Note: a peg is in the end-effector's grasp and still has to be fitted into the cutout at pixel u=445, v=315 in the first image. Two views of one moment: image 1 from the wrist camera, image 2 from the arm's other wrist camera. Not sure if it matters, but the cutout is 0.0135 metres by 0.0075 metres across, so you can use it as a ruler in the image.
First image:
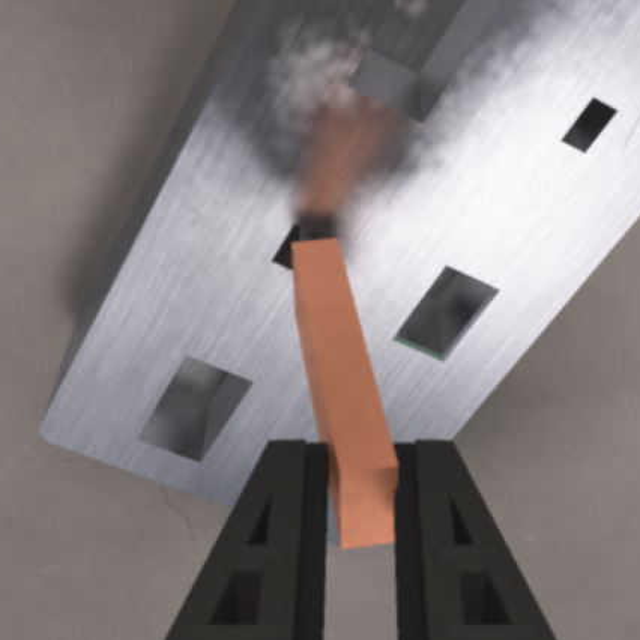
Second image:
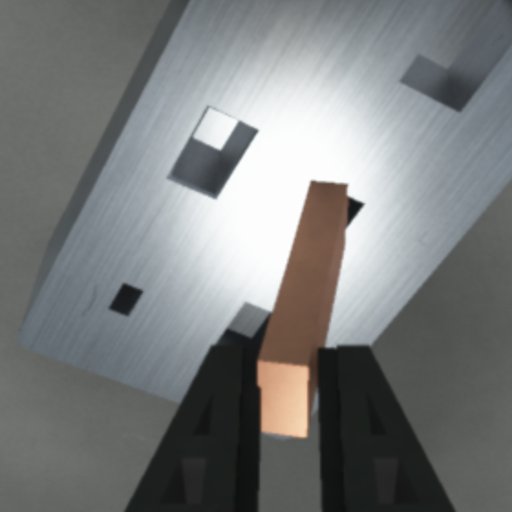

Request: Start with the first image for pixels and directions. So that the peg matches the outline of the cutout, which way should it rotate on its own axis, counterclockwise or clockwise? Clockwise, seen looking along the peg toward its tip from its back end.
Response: Clockwise
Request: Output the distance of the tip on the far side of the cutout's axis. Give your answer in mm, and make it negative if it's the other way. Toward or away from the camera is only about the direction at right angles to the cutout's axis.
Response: -9.2
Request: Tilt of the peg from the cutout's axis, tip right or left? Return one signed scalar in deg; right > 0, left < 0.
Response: -9.8
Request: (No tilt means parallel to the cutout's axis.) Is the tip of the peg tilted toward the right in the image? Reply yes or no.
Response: no
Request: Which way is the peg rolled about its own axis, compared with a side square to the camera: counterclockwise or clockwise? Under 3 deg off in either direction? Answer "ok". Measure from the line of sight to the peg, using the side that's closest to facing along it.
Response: Clockwise
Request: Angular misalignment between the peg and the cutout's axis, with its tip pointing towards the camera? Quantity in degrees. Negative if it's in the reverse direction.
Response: 2.0
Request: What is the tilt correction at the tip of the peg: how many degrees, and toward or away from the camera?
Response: 2.0° away from the camera
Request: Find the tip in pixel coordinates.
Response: [315, 277]
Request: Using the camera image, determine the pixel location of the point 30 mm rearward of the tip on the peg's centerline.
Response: [354, 445]
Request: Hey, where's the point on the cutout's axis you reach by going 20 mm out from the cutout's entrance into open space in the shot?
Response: [455, 416]
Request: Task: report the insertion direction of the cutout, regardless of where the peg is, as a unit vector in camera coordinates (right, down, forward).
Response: [0.00, -0.61, 0.79]
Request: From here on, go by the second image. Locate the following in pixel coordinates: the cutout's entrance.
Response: [212, 154]
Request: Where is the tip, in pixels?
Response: [328, 213]
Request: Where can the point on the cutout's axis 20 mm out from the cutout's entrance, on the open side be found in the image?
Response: [202, 237]
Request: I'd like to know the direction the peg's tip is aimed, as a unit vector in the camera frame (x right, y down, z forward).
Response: [0.17, -0.58, 0.80]
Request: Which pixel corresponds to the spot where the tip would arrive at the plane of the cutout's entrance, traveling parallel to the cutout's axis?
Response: [327, 201]
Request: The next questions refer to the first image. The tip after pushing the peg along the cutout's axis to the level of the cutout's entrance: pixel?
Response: [316, 263]
